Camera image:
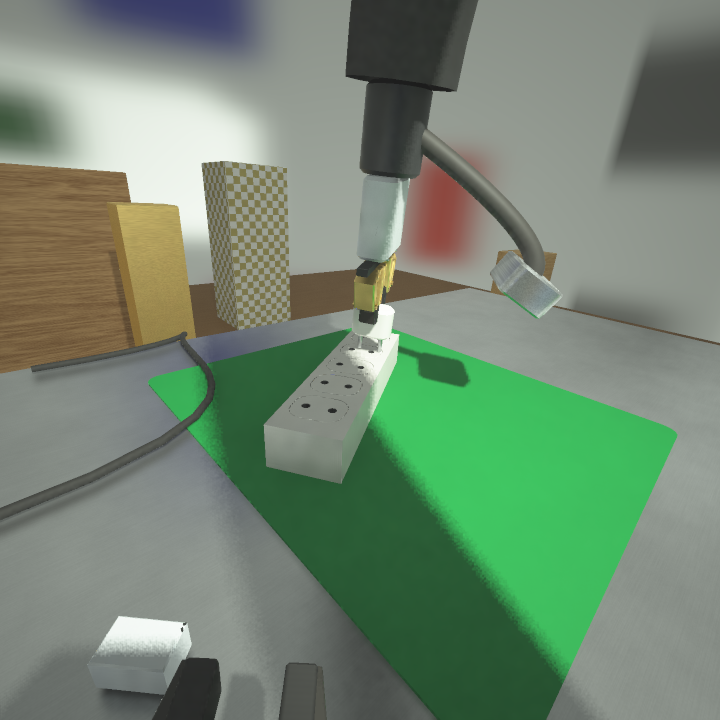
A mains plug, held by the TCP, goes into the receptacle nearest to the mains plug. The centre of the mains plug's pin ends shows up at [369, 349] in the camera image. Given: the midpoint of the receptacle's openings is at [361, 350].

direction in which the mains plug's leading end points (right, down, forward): [-0.10, 0.86, 0.50]
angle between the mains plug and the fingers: 0°
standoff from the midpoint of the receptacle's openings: 1 mm

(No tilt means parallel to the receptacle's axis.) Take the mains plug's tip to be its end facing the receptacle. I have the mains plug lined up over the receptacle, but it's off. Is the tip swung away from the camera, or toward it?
Away from the camera.

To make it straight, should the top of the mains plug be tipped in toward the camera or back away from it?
It should be tipped 7 degrees back away from the camera.

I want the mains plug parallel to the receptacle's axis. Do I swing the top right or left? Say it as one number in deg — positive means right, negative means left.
-3

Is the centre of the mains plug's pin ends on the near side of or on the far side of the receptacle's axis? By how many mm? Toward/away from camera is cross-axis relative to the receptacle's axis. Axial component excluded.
Unclear from this view: somewhere between 6 mm to the near side and 5 mm to the far side. A closer look or another angle would help.

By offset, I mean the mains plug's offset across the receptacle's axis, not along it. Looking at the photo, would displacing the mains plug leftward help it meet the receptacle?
Yes

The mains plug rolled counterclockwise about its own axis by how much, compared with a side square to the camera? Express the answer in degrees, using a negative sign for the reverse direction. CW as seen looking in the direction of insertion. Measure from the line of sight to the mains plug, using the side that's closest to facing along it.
-11
